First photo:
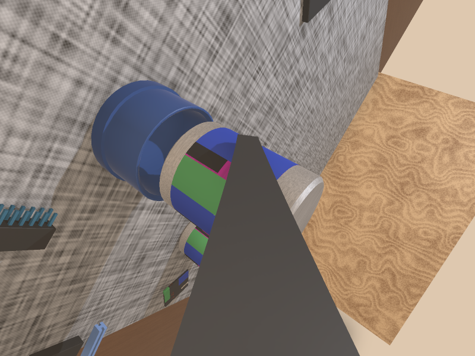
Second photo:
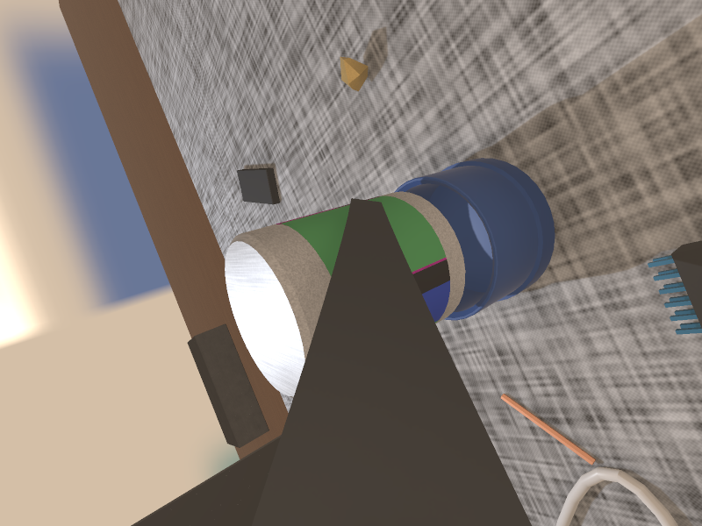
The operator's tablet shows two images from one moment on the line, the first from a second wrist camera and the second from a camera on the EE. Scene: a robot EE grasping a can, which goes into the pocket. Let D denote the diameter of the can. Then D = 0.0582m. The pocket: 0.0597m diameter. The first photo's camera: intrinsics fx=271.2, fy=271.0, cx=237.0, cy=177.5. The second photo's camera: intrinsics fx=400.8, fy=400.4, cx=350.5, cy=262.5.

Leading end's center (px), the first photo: (194, 164)
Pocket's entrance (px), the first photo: (181, 156)
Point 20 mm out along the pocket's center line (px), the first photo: (204, 171)
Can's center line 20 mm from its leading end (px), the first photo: (219, 179)
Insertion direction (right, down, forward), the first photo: [-0.78, -0.47, 0.41]
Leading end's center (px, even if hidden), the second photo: (412, 257)
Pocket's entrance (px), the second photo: (431, 251)
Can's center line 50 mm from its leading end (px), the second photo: (316, 296)
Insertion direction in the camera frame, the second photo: [0.78, -0.29, 0.56]
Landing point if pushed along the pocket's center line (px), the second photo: (429, 250)
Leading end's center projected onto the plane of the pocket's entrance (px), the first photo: (182, 156)
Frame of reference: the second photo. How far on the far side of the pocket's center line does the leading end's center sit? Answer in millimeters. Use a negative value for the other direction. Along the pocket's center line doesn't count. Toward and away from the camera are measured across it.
0.4
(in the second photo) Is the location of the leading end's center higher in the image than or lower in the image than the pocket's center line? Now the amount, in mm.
Higher, 0.6 mm
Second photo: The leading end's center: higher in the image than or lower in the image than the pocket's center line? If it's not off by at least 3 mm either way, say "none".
none
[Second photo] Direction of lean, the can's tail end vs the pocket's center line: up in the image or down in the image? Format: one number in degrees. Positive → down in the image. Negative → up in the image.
0
